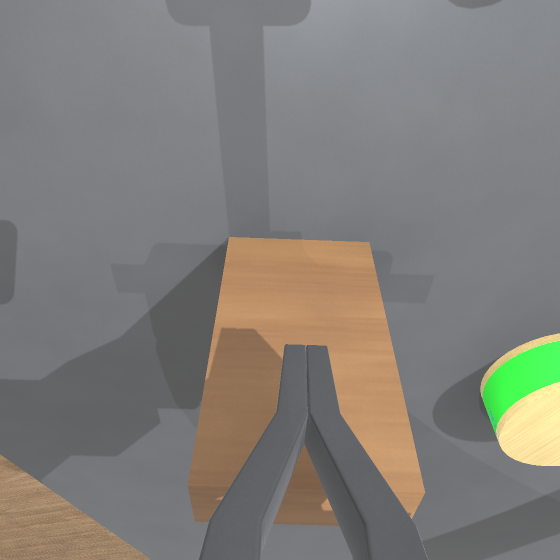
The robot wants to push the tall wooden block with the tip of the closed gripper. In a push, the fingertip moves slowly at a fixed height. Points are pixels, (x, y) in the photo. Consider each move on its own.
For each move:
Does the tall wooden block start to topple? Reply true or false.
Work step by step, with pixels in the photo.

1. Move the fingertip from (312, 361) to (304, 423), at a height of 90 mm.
Center of mass: (300, 353)
The push is 90 mm up, and the edge of the base is 12 mm past the center of mass.
Tipping takes table friction over about 0.1, and most tables have more.
Answer: true

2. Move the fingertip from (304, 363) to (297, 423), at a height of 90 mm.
Center of mass: (300, 353)
The push is 90 mm up, and the edge of the base is 12 mm past the center of mass.
Tipping takes table friction over about 0.1, and most tables have more.
Answer: true
